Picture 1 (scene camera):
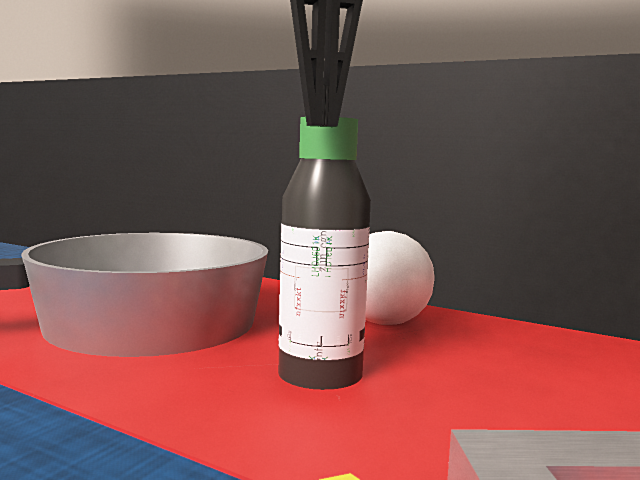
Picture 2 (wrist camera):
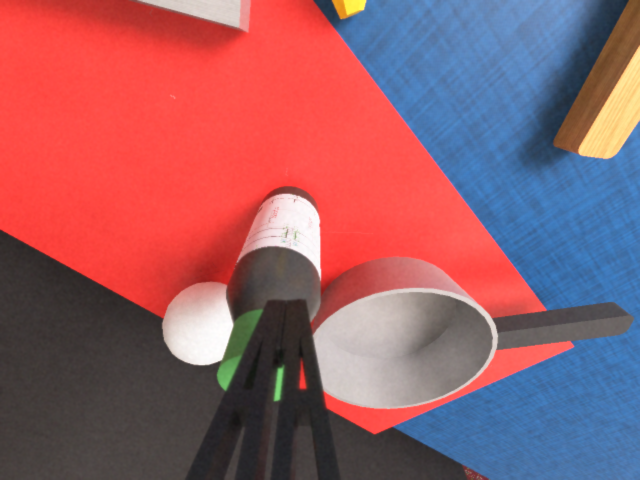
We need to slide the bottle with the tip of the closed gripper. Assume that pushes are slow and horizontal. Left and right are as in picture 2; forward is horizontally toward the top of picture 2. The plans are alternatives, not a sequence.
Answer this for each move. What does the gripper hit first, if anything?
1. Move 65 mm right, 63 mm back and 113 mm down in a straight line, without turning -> The pan
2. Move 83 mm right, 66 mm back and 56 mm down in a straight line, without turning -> Nothing
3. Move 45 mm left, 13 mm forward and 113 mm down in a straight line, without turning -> Nothing
